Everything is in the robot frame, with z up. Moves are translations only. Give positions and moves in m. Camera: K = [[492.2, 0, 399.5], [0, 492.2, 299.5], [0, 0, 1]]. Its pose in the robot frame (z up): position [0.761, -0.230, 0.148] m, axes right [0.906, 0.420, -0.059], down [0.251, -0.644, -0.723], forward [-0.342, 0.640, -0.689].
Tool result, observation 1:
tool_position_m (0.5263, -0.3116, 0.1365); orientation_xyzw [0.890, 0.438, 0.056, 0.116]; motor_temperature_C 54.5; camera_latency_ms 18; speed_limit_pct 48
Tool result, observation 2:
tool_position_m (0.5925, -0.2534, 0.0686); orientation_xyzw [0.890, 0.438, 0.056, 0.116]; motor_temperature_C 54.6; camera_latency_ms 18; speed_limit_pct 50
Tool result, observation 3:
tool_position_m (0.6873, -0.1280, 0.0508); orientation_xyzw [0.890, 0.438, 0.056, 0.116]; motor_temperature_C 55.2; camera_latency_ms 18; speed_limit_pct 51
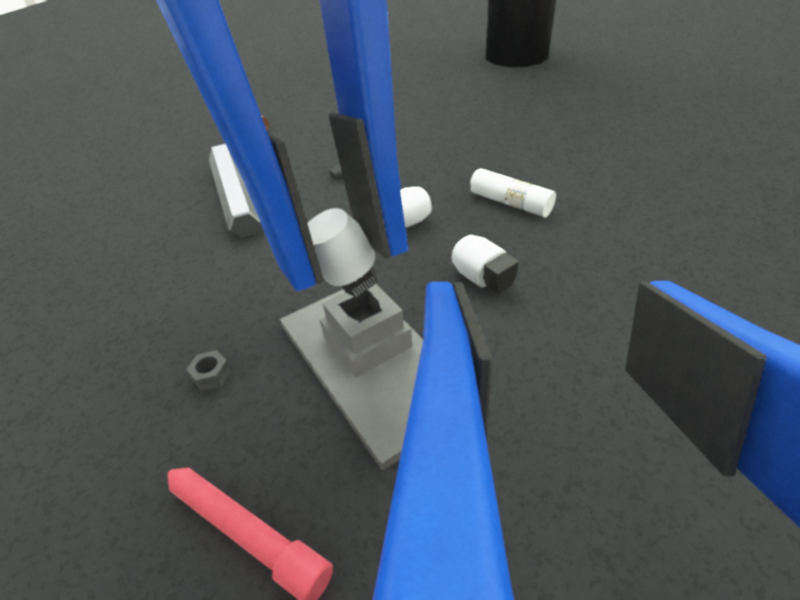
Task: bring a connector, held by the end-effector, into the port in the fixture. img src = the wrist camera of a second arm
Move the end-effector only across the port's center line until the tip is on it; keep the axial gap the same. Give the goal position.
(0.6860, -0.1272, 0.0508)
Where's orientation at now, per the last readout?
[0.890, 0.438, 0.056, 0.116]
